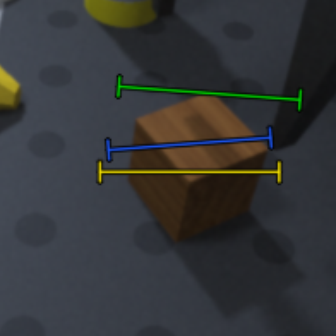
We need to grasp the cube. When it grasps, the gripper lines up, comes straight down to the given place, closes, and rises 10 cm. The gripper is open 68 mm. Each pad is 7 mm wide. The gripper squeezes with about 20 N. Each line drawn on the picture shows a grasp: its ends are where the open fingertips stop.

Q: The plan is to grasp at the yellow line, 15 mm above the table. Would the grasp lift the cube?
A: Yes.
